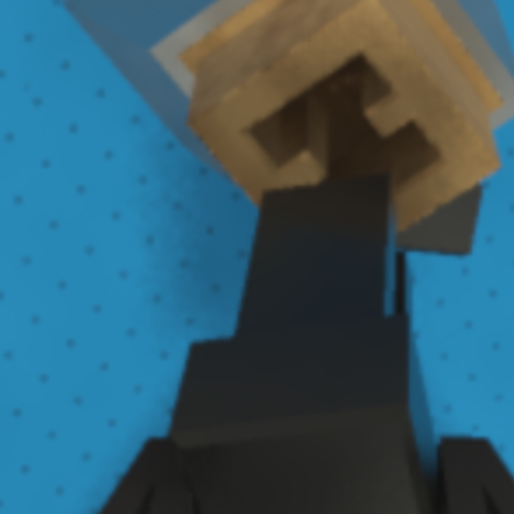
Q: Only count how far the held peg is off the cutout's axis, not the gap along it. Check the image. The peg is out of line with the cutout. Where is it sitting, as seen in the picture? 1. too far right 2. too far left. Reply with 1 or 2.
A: 2
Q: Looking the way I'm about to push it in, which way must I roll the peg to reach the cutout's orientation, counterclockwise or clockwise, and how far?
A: Counterclockwise, 24.8°.
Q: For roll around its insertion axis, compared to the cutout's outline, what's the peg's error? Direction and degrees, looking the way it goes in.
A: Clockwise 24.8°
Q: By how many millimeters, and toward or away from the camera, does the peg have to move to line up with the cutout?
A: 7.0 mm toward the camera.
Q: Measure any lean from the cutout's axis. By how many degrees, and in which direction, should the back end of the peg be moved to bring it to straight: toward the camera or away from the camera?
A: 2.8°, toward the camera
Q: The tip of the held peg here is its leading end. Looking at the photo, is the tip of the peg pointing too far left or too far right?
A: It's pointing too far right.
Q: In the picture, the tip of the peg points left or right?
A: right
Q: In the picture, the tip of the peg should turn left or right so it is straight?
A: left
